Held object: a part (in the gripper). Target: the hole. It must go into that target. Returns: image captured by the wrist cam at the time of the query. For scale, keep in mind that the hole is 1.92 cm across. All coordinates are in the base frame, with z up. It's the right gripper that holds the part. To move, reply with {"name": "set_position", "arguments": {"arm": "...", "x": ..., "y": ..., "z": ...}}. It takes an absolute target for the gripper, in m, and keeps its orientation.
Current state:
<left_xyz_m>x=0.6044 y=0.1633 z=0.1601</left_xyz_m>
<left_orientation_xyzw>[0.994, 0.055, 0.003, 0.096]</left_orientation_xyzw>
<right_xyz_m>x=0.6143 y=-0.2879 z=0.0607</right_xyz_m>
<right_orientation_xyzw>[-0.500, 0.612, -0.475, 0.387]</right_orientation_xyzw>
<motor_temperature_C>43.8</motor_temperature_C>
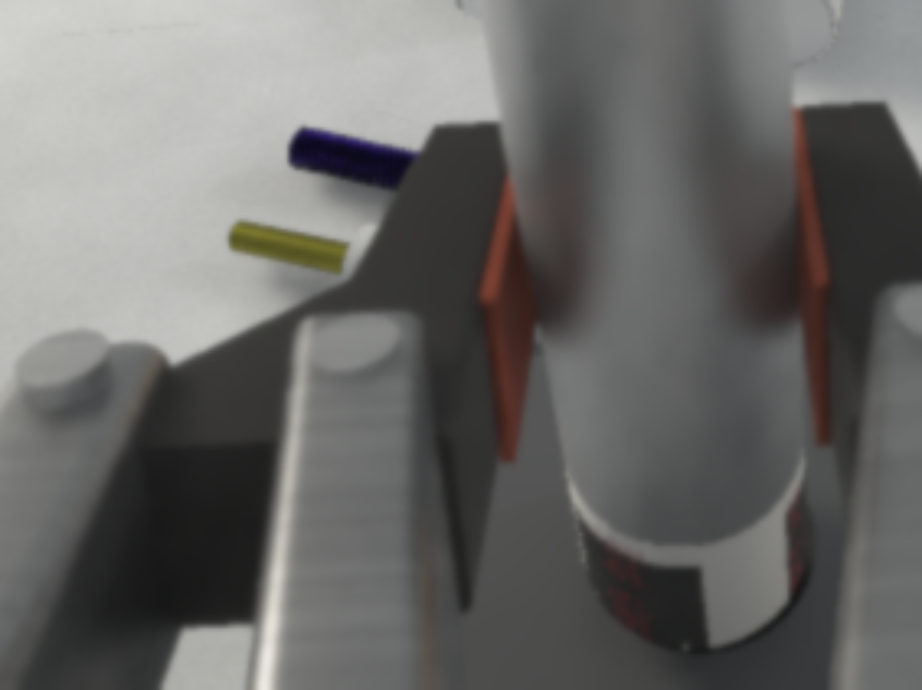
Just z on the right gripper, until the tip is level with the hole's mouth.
{"name": "set_position", "arguments": {"arm": "right", "x": 0.6143, "y": -0.2879, "z": 0.0579}}
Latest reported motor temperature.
43.8 C
